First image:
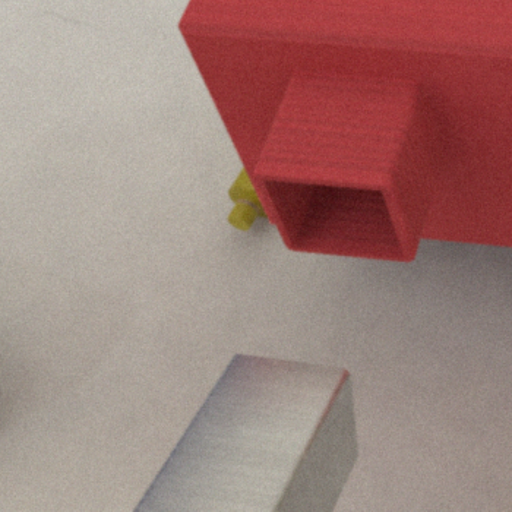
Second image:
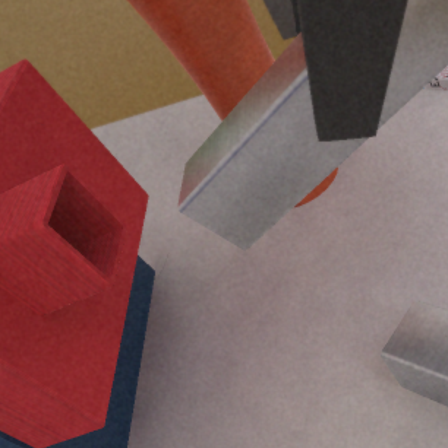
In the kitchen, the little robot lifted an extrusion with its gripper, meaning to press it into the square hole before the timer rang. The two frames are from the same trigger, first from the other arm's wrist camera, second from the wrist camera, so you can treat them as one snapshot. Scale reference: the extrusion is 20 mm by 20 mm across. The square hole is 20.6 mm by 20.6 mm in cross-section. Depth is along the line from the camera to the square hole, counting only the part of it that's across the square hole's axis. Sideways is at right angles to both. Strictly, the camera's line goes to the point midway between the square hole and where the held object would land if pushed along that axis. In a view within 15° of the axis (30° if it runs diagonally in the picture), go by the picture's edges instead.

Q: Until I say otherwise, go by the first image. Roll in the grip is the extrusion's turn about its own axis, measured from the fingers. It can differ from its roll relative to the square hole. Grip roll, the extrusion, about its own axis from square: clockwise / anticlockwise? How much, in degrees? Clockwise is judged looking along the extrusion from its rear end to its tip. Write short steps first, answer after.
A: Across its tip, its midline runs from [237, 400] to [354, 416]
Square in the fingers, that would run from [238, 405] to [353, 411]
So it's rolled about 7° clockwise
So: 7° clockwise
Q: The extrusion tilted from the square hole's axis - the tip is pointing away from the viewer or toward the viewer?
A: Away
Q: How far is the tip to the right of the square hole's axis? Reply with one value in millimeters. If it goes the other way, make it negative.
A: 3.6
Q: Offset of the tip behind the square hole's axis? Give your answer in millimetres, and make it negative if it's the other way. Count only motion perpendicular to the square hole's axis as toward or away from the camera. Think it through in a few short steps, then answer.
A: The first image: tip at [295, 408], square hole at [335, 220]
The second image: tip at [216, 206], square hole at [89, 225]
Let g be the gap along the axis, d the offset away from the first image's camera, and s the offset to the right in the first image
s ≈ 3.6 mm
In the first image it looks 31.0 mm out along the axis: 0.86 g + 0.51 d = 31.0
In the second image it looks 8.2 mm across the axis (down is positive): 0.99 d - 0.13 s = 8.2
Solving: g = 30.9 mm, d = 8.8 mm
So: 8.8
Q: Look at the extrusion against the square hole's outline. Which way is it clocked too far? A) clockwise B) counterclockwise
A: A
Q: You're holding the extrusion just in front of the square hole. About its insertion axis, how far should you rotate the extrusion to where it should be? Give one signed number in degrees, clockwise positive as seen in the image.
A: -2°
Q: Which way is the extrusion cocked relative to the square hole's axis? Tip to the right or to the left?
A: Right
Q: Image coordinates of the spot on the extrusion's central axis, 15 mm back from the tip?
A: [259, 474]
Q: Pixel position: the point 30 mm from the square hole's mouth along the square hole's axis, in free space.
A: [282, 376]
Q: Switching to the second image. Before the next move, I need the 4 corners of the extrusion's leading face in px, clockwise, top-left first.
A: [186, 160], [249, 202], [247, 252], [176, 210]
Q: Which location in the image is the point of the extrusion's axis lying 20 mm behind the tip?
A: [267, 154]
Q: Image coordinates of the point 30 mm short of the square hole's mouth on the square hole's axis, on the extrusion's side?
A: [191, 179]
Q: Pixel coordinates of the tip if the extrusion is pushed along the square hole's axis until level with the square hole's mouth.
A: [115, 249]
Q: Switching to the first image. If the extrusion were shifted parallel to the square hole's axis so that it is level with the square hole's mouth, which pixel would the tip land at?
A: [347, 250]
